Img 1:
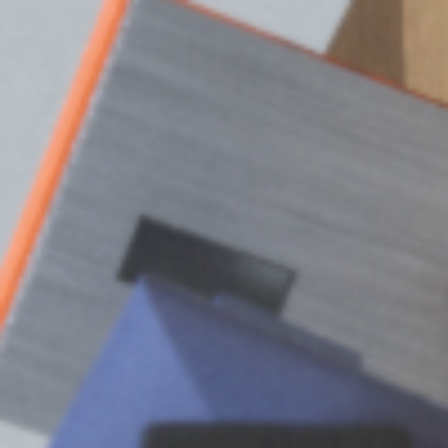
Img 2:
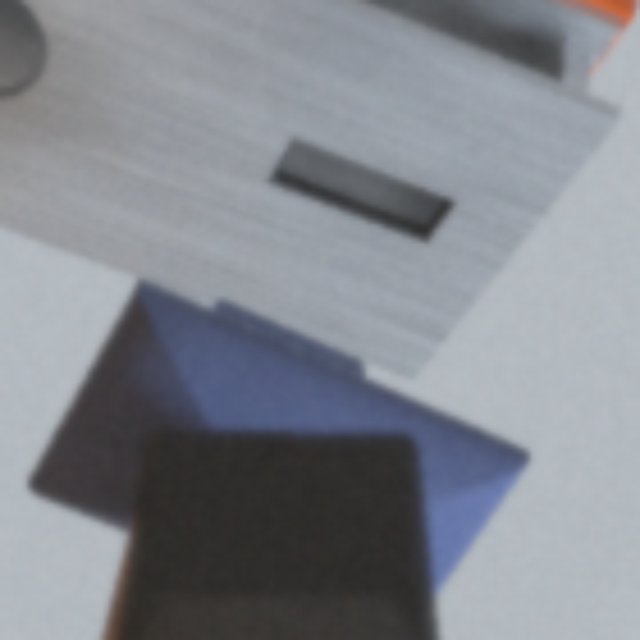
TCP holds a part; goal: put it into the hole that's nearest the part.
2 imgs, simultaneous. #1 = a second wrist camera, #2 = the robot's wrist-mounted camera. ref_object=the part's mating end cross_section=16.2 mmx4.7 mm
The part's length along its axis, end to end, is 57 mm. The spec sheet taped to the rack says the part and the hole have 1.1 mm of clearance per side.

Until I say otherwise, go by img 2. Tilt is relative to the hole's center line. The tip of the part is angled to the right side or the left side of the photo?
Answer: It is angled to the left side.

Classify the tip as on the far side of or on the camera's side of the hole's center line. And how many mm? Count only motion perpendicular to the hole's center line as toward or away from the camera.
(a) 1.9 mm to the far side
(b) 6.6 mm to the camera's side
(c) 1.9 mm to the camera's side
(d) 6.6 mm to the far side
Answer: c

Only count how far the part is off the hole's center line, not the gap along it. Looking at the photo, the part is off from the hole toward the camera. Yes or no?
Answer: Yes

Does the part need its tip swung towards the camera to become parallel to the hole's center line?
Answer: yes

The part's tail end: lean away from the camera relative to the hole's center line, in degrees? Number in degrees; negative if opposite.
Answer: -21
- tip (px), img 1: (281, 339)
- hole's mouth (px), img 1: (207, 275)
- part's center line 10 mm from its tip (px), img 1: (280, 395)
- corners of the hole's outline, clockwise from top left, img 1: (143, 219), (292, 274), (270, 330), (121, 276)
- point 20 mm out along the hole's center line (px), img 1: (227, 308)
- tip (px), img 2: (280, 346)
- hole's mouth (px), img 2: (361, 191)
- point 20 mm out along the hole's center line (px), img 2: (336, 334)
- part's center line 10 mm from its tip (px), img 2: (279, 403)
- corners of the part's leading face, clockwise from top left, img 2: (221, 297), (359, 359), (338, 393), (201, 332)
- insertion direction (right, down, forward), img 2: [0.14, -0.70, 0.70]
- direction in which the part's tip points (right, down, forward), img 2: [-0.01, -0.42, 0.91]
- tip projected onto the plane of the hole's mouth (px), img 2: (316, 171)
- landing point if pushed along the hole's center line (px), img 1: (250, 295)
